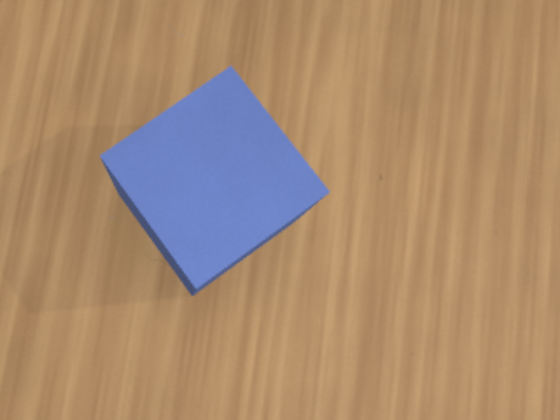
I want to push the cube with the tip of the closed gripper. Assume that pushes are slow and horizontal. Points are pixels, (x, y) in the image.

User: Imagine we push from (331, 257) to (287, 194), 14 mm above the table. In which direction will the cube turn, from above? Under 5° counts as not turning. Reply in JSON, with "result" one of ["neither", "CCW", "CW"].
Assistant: {"result": "CCW"}
